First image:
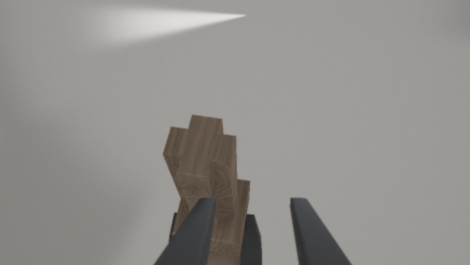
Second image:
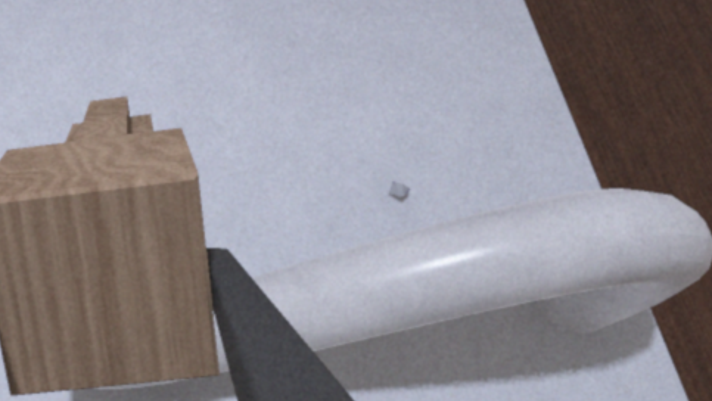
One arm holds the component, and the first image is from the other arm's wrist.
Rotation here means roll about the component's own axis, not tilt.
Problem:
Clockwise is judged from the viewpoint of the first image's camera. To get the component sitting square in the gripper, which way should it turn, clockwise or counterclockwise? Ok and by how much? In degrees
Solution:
8° counterclockwise

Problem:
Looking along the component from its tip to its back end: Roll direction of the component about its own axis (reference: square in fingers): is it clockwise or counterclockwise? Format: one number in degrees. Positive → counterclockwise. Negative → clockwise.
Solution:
-8
